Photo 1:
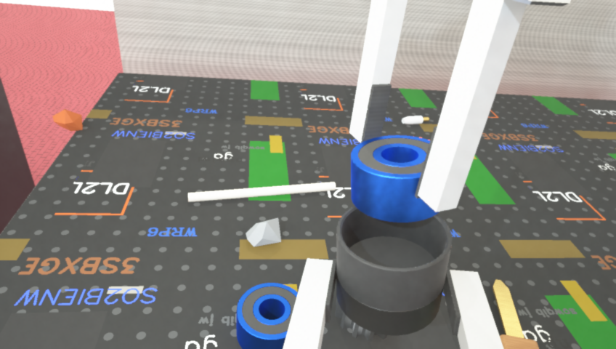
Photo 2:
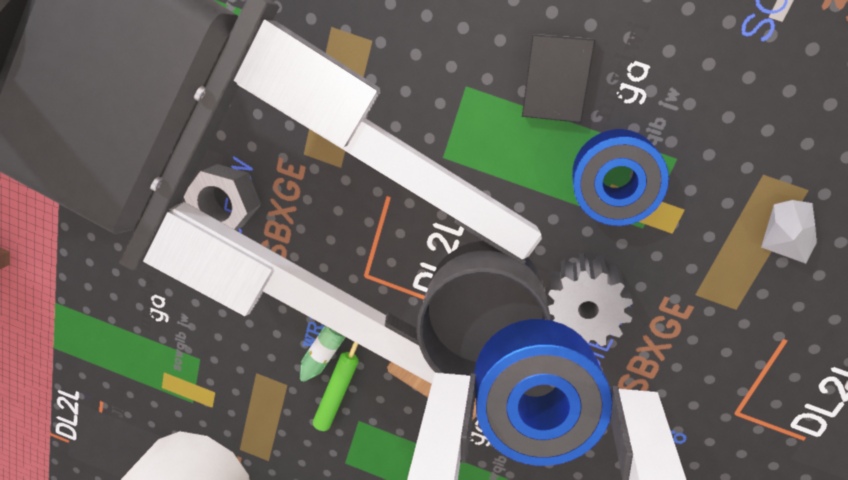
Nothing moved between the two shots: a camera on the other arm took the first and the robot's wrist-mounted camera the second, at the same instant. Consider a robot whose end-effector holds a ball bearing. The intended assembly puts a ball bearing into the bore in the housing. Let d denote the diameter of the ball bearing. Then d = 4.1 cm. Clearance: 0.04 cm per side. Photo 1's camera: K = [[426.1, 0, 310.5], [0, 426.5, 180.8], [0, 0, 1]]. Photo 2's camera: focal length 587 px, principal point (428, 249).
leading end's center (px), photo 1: (397, 195)
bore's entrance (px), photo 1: (393, 230)
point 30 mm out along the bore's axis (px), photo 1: (399, 165)
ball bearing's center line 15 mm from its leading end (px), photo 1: (399, 165)
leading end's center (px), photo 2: (535, 375)
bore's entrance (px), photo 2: (483, 333)
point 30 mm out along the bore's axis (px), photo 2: (481, 375)
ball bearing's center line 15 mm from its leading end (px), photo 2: (541, 398)
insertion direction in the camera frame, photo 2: [0.12, -0.27, 0.96]
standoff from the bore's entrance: 1.7 mm
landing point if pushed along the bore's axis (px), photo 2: (535, 373)
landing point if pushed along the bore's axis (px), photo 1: (397, 199)
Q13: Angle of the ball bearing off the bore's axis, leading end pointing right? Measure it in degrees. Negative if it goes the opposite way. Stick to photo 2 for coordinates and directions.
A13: -3
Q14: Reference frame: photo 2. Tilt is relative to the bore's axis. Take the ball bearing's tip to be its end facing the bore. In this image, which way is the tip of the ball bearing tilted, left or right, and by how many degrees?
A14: Left, 3 degrees
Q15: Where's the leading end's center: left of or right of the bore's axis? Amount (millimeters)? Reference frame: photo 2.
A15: 16.8 mm right
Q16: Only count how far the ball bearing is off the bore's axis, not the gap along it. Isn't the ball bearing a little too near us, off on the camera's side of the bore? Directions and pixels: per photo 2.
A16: No
